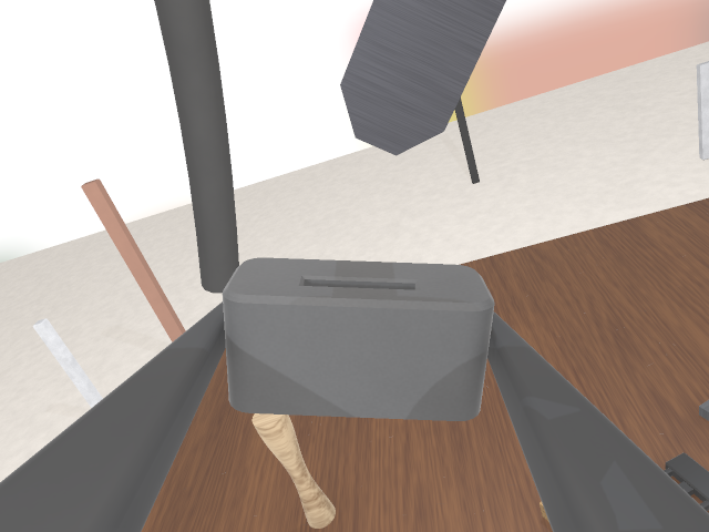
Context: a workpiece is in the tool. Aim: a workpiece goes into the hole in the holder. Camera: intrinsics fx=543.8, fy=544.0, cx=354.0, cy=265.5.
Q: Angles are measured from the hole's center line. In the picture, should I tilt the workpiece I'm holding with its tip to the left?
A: No
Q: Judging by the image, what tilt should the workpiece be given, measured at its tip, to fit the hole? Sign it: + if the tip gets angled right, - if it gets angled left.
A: 21°
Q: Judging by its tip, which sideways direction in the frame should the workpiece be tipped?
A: Right
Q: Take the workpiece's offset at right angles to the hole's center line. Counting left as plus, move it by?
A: 2.2 mm
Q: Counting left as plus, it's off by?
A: -2.2 mm
